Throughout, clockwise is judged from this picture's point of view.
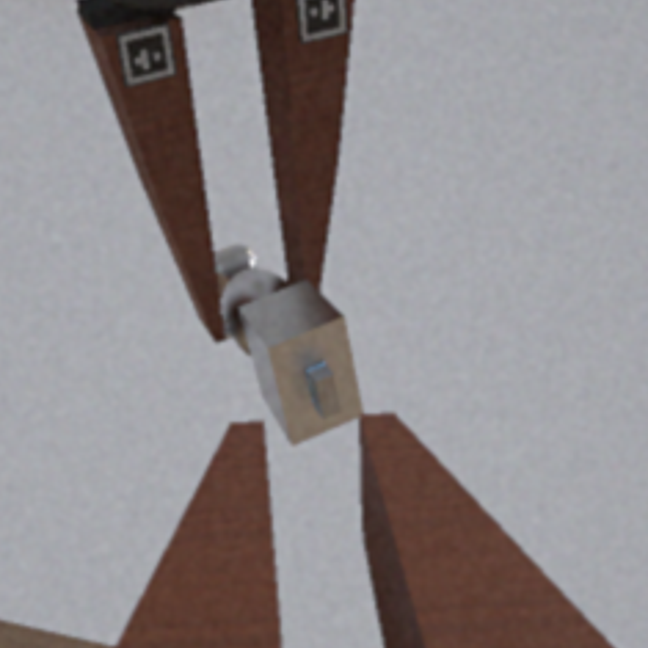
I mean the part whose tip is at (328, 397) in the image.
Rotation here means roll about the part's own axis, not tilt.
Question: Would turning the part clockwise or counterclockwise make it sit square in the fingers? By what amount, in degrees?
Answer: clockwise, 6 deg

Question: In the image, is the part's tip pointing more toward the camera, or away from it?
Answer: toward
